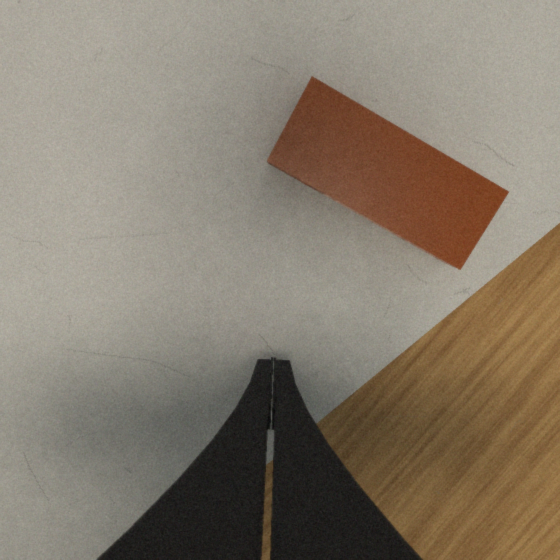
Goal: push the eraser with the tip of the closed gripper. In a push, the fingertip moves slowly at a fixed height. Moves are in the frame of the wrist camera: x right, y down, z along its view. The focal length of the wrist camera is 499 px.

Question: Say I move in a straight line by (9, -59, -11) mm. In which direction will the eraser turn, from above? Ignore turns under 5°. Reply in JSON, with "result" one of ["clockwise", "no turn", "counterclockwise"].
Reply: {"result": "clockwise"}

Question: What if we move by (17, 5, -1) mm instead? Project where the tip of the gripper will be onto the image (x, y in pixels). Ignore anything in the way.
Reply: (340, 388)

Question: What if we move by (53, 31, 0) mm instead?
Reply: (479, 491)
